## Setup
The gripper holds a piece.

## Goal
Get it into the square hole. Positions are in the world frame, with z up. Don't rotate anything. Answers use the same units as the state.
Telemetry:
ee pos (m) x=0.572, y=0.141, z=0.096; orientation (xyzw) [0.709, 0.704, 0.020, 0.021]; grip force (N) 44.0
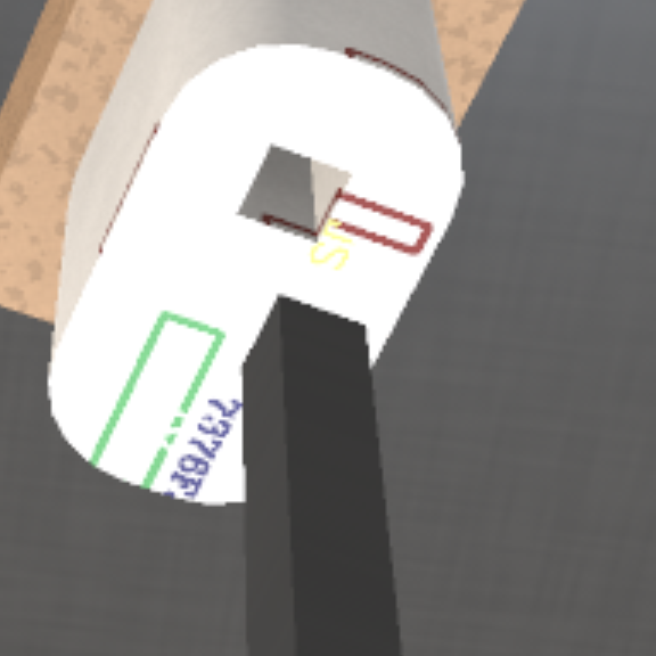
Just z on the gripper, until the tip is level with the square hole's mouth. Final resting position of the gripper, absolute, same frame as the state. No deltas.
x=0.572, y=0.141, z=0.075
